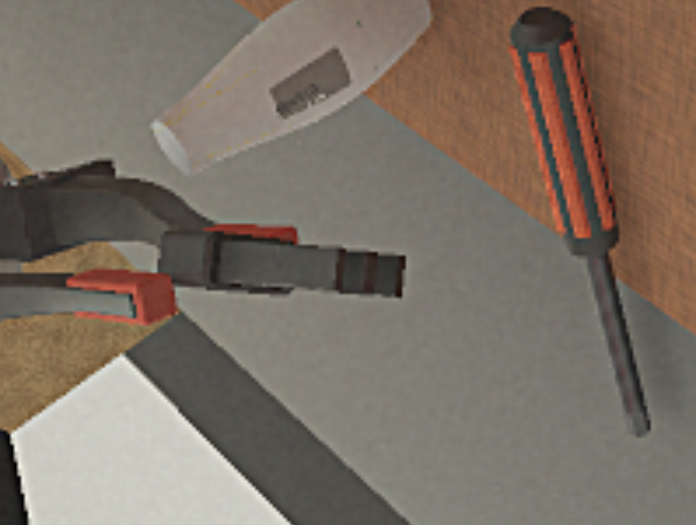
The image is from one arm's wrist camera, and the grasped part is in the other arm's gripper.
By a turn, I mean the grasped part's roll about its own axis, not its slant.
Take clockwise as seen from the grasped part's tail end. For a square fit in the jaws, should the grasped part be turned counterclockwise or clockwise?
Clockwise

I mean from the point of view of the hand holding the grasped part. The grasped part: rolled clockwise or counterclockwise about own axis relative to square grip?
Counterclockwise

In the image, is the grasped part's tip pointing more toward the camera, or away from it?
Toward

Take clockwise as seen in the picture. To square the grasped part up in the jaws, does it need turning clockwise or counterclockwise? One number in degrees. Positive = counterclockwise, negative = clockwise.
21.8
